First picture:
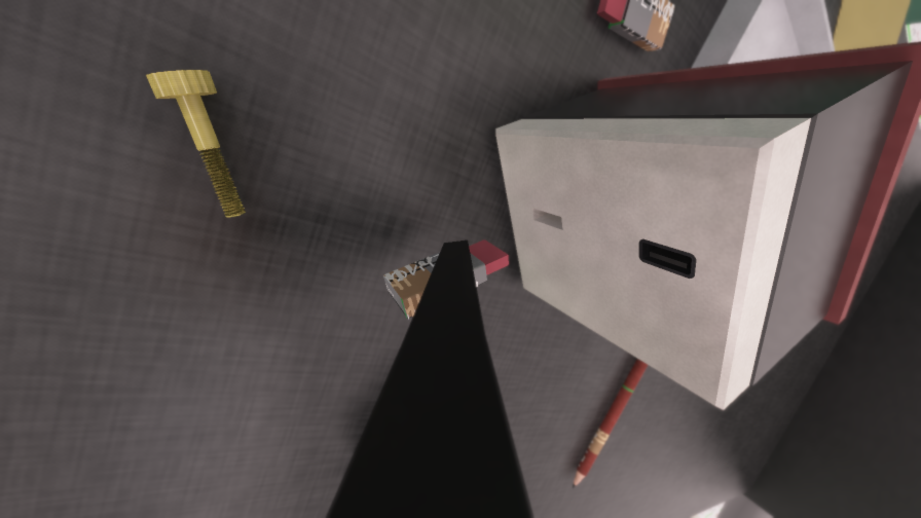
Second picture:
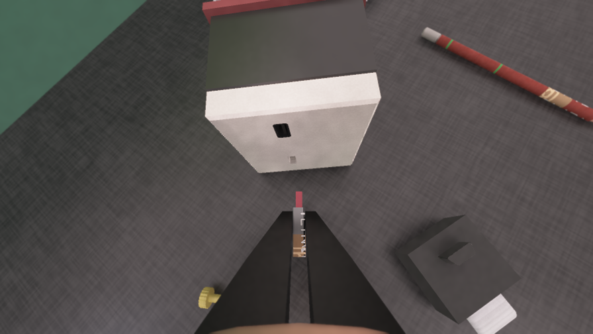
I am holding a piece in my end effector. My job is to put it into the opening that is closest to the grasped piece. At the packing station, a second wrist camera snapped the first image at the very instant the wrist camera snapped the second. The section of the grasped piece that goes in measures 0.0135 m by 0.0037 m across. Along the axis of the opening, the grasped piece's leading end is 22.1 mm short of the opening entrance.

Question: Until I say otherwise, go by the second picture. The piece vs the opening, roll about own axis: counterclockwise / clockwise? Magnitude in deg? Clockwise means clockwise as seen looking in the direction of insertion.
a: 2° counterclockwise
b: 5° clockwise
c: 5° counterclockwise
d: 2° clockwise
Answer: b
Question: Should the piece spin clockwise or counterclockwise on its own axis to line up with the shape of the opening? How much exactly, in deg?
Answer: Counterclockwise, 5°
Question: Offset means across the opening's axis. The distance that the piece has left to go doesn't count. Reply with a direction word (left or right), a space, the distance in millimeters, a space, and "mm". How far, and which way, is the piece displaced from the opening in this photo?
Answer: right 3 mm
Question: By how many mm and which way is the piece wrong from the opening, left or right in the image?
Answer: 3 mm right
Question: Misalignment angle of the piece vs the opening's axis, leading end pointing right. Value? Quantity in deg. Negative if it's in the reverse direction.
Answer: 3
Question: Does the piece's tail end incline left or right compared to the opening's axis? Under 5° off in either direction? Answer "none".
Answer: none
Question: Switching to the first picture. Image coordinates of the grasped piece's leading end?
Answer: [496, 251]
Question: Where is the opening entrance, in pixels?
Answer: [546, 218]
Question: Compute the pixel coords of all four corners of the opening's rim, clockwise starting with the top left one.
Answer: [532, 207], [561, 216], [562, 230], [534, 220]
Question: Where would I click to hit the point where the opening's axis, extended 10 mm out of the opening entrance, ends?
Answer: [524, 229]
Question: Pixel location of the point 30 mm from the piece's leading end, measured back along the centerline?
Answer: [414, 287]
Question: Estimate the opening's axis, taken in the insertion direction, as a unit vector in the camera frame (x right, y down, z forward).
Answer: [0.84, -0.42, 0.34]
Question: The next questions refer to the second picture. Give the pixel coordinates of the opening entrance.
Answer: [292, 160]
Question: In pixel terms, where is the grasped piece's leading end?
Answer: [298, 193]
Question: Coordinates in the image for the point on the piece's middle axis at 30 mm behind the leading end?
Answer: [299, 244]
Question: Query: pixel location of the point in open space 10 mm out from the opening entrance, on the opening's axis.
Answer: [293, 175]
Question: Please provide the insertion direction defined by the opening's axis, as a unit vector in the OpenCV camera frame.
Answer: [-0.06, -0.95, 0.30]
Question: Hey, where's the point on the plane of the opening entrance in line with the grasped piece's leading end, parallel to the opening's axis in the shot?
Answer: [296, 159]
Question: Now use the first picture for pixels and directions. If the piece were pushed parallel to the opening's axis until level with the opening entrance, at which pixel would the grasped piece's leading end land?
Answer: [547, 225]
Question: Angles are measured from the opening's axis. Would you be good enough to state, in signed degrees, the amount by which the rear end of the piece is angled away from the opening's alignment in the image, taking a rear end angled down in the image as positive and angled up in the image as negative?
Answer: -3°
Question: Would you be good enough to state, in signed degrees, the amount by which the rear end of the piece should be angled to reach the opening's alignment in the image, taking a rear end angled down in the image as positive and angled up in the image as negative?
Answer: +3°
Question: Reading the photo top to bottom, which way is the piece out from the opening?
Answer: Toward the bottom
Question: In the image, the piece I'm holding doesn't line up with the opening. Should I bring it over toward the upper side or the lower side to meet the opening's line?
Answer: upper
